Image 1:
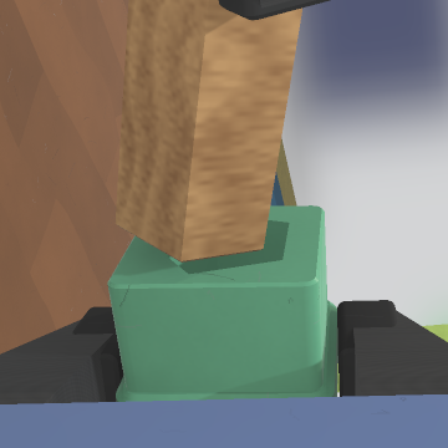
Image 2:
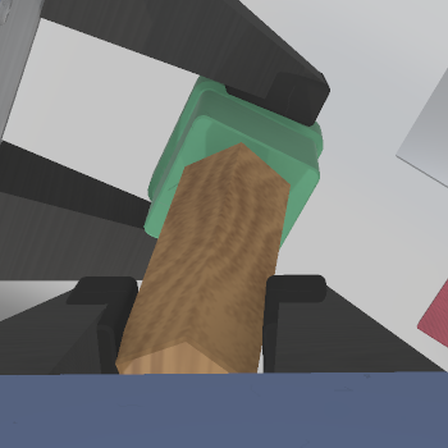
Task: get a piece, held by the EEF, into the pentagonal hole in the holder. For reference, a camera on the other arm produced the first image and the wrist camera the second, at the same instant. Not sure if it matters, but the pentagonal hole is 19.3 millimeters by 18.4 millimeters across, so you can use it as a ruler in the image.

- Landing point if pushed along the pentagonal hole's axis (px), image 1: [194, 243]
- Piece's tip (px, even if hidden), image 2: [236, 188]

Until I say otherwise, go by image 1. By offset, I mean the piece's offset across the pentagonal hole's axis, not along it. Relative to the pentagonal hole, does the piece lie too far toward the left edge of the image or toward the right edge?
It lies too far toward the left edge.

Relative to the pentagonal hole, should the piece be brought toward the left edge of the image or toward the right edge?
It should be brought toward the right edge.
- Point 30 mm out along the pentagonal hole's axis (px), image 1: [201, 5]
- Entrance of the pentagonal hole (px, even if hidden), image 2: [230, 203]
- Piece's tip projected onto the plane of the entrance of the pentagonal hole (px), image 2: [236, 184]
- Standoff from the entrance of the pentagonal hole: 2.1 mm
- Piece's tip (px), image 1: [193, 229]
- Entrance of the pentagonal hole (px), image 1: [224, 241]

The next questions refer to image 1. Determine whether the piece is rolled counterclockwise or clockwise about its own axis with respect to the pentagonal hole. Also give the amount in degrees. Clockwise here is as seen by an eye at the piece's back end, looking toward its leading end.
Counterclockwise, 19.2°

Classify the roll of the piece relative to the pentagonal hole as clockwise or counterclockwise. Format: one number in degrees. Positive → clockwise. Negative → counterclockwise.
-19.2

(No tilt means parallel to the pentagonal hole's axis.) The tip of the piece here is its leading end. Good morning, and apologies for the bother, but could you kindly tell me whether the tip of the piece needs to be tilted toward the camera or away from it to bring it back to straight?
Toward
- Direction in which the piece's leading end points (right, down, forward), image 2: [0.10, -0.63, 0.77]
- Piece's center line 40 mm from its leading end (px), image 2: [195, 341]

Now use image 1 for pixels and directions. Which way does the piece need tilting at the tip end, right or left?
Right

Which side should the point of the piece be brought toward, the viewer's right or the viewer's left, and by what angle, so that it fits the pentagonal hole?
The viewer's right, 11.7°

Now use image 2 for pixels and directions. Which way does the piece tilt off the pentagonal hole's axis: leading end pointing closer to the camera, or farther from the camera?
Closer

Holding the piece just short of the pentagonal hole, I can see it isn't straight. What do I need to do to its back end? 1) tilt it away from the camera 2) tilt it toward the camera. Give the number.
2
